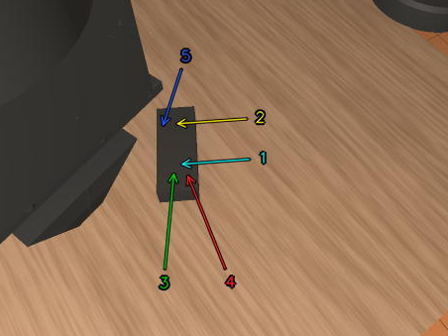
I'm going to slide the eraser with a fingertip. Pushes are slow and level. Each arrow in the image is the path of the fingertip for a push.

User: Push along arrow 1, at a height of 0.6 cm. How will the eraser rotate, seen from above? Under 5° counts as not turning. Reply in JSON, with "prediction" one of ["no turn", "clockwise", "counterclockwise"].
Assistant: {"prediction": "clockwise"}
